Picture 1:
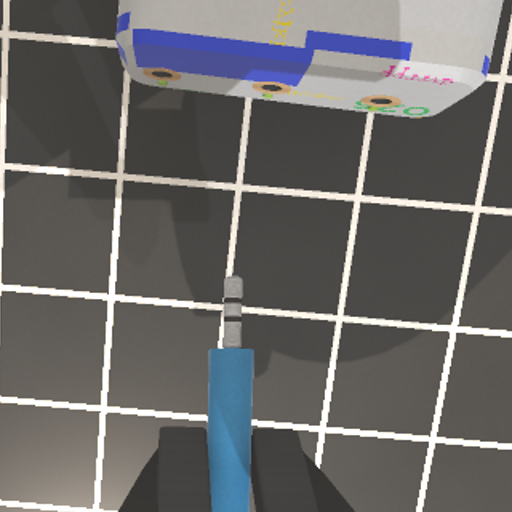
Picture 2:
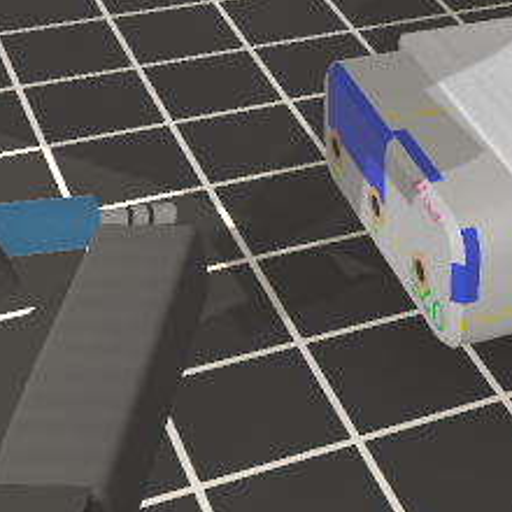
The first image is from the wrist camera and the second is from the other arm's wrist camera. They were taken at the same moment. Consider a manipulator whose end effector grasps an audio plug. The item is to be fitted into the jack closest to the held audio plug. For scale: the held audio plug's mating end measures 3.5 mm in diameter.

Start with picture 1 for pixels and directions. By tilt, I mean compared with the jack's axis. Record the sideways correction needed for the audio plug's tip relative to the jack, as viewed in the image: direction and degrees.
Right, 7°
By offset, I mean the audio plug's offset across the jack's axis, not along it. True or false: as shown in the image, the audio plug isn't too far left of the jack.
False
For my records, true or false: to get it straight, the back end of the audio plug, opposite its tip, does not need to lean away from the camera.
False
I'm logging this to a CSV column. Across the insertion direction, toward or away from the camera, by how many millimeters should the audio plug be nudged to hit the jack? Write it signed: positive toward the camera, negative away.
-6
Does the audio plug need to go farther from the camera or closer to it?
Farther from the camera, by 6 mm.
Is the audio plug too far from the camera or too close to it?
Too close to the camera, by 6 mm.
